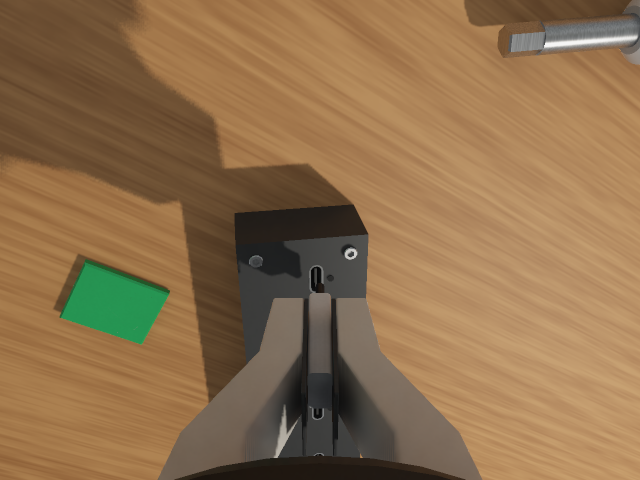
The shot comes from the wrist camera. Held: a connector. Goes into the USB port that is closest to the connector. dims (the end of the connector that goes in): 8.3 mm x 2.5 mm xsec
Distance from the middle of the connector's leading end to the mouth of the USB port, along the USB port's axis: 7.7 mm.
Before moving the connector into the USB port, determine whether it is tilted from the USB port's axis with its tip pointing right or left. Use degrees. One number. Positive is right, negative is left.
10

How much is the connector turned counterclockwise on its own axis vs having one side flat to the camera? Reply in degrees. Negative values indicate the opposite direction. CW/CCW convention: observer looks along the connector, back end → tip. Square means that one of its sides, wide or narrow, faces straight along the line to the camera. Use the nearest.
0

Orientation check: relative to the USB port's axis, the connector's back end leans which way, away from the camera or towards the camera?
away

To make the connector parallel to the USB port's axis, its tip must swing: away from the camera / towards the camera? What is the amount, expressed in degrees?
away, 4°
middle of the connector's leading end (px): (319, 293)
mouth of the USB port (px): (316, 279)
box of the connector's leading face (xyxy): [315, 282, 324, 304]
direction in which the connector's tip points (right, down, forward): [0.00, -0.56, 0.83]
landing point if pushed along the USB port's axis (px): (316, 279)
